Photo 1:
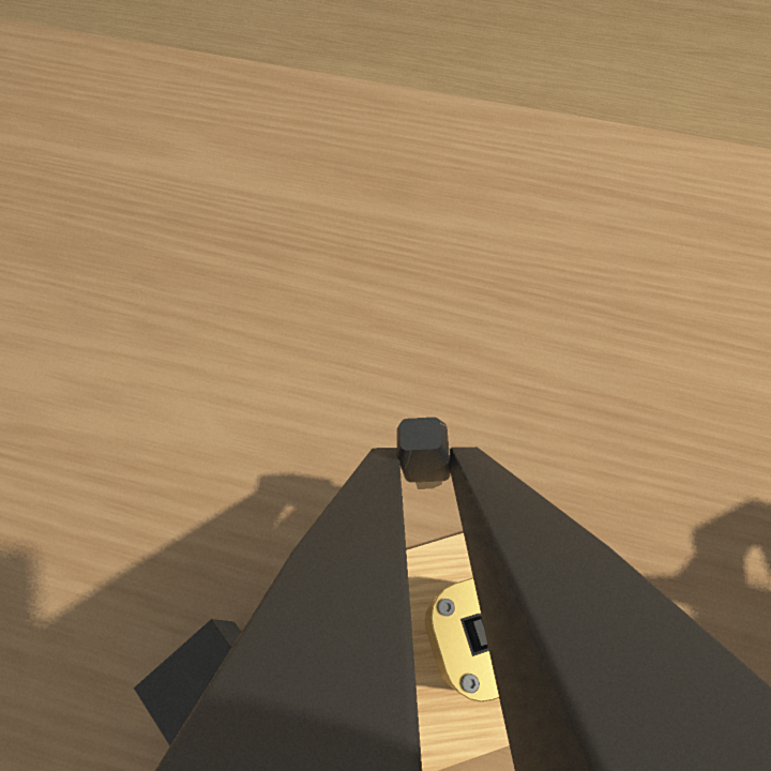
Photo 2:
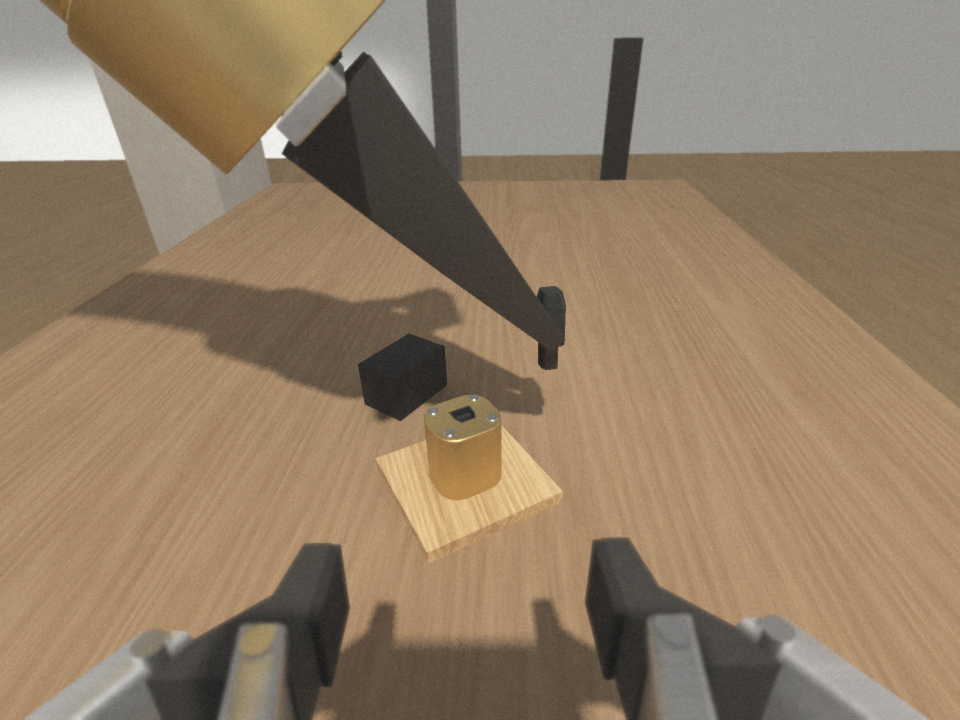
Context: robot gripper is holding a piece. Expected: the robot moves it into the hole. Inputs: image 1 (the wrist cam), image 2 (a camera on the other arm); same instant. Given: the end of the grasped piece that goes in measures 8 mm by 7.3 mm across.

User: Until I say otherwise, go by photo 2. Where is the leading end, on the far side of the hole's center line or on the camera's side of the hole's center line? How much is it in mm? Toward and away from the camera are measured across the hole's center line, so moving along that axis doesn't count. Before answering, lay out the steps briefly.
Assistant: Leading end at (548, 366), hole at (463, 414)
Gap along the axis ≈ 9.2 mm
Pushed straight in, it lands at (547, 383)
Its miss has a component of 32.5 px away from the camera
Scale that way ≈ 1.33 px/mm
Offset = 32.5 / 1.33 = 24.4 mm
Answer: 24.4 mm to the far side

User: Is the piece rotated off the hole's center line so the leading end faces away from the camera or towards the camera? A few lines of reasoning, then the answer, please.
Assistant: If it were straight, the piece would be seen about 57° from end-on
It's seen about 64° from end-on
Its rear end leans 64 - 57 = 7° away from the camera, so its leading end points towards the camera
Answer: Towards

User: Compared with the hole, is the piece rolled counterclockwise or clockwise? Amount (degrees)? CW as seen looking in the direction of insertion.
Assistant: 16 degrees clockwise

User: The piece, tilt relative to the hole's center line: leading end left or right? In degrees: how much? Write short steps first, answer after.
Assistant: Leading end at (548, 366)
30 mm back along its center line: (550, 303)
If it were straight, that would be at (552, 306)
The difference has a component of 1.5 px left
At about 2.36 px/mm, that's 1.5 / 2.36 = 0.6 mm
Its rear end leans asin(0.6 / 30) = 1° that way, so its leading end points right
Answer: 1 degree right
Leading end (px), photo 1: (429, 475)
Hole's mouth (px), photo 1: (481, 632)
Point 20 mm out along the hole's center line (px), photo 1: (493, 631)
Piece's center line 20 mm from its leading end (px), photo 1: (424, 454)
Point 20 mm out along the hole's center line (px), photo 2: (462, 375)
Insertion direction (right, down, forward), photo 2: [0.02, 0.85, 0.53]
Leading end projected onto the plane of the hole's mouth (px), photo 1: (427, 483)

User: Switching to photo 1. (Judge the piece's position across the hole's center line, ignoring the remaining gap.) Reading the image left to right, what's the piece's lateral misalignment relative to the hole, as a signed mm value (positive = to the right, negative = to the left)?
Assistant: -13.7 mm

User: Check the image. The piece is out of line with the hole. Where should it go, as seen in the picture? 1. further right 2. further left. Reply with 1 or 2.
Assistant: 1

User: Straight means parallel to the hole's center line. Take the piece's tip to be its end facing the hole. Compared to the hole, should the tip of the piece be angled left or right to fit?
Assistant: Left.

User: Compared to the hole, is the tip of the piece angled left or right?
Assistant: Right.
